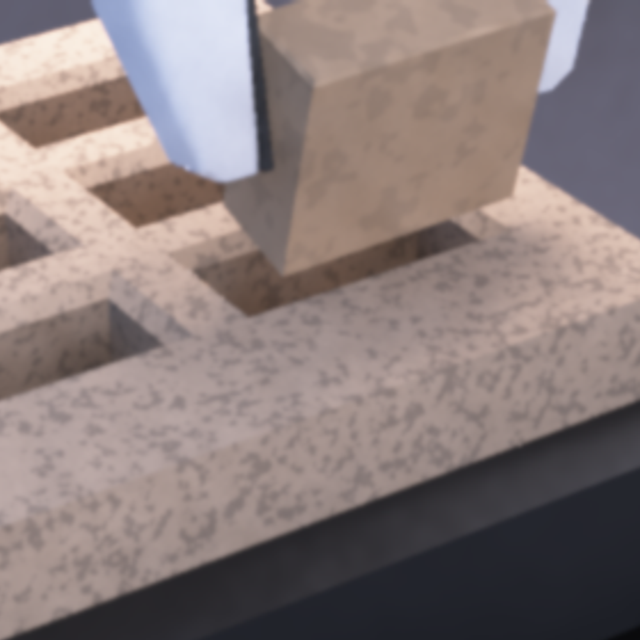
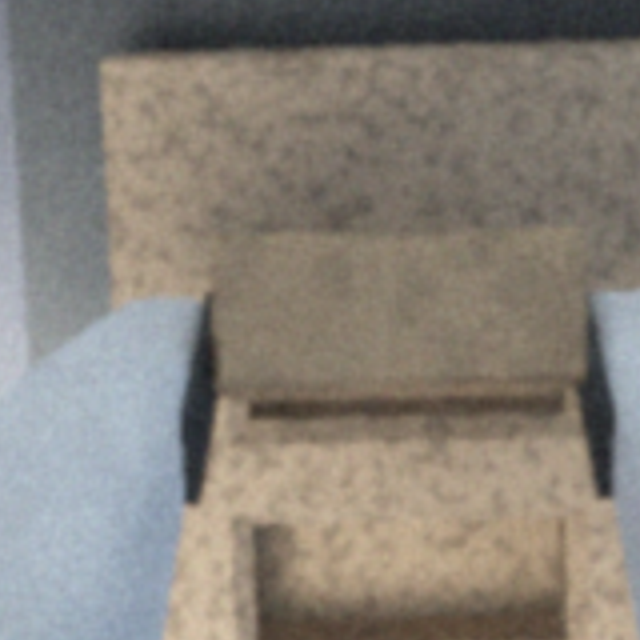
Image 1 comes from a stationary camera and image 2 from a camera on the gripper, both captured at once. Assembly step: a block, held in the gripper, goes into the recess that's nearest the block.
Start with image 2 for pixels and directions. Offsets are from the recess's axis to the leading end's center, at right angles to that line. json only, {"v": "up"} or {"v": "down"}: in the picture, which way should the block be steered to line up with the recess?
{"v": "down"}
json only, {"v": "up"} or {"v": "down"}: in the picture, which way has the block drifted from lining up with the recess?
{"v": "up"}
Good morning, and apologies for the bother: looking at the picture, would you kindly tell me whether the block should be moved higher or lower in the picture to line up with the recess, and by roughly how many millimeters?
Lower, by 2.6 mm
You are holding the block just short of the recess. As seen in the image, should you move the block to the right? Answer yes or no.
Yes
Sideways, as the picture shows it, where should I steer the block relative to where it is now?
Further right
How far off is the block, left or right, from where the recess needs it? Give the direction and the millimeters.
1.3 mm left
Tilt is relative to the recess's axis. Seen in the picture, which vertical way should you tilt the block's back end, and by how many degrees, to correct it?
Down, 15°
